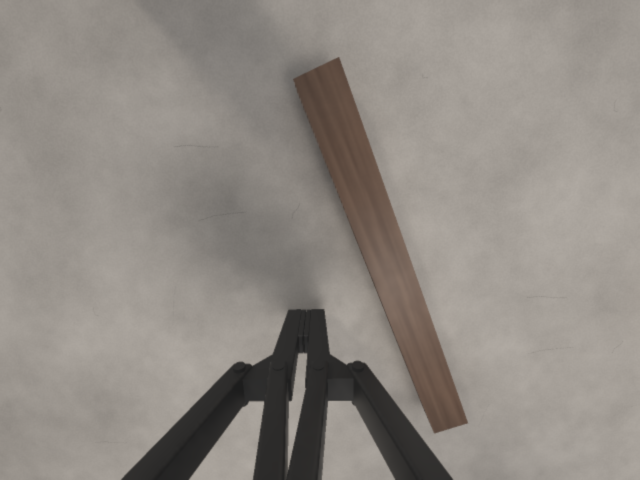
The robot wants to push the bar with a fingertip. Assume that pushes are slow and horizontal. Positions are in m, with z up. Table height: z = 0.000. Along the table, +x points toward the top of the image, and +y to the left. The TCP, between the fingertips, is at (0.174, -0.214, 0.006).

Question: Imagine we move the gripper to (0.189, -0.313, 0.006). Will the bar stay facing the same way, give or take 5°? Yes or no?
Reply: No
